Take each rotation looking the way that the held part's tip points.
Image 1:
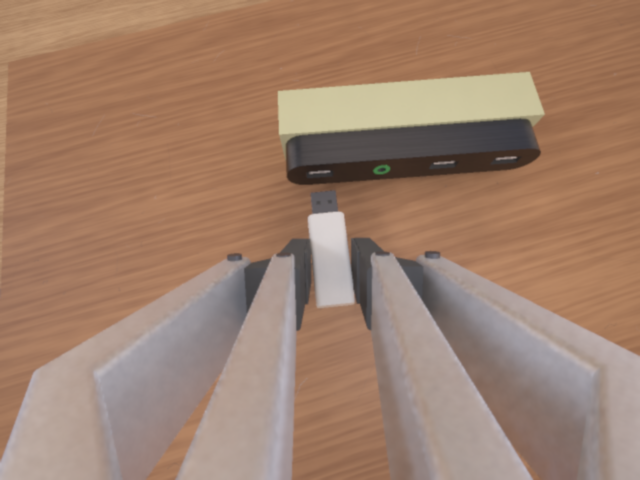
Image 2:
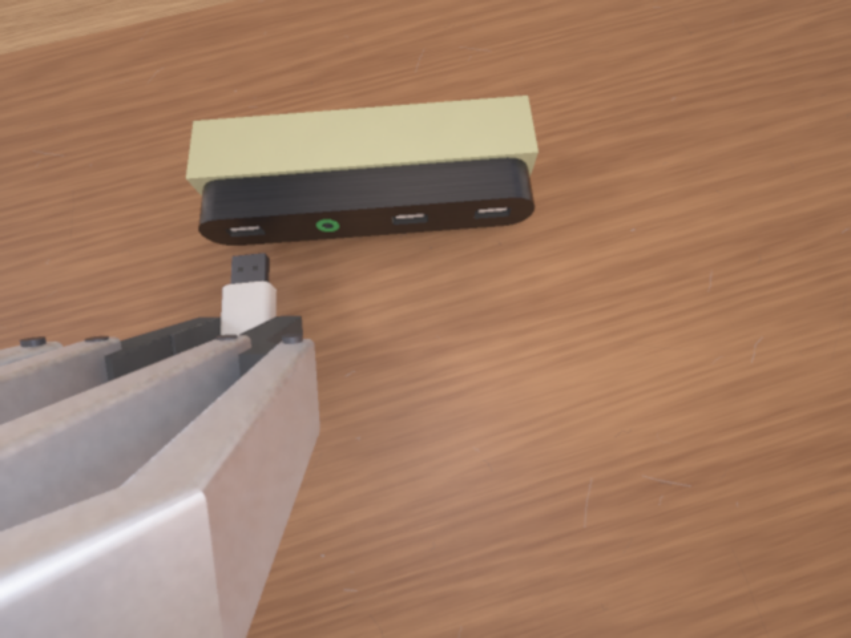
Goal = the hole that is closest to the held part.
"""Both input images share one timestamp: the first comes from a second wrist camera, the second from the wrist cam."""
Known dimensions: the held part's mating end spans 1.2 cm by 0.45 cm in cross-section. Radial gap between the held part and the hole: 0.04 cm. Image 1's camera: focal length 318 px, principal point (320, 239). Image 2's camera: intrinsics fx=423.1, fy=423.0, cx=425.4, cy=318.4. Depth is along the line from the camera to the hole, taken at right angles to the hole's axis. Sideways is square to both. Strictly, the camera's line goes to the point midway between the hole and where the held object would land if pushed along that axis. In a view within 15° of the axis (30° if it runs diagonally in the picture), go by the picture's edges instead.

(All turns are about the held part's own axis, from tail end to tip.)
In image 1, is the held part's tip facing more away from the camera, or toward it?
Away

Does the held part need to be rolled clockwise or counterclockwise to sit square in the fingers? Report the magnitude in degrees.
0°
